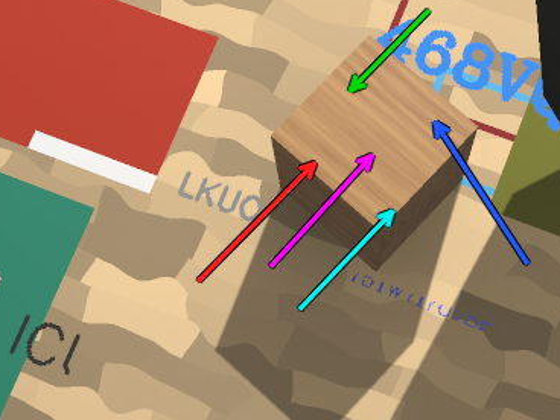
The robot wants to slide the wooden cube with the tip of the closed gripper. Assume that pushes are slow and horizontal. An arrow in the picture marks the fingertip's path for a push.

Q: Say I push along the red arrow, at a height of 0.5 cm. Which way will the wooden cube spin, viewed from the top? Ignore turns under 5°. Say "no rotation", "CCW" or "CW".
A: CW
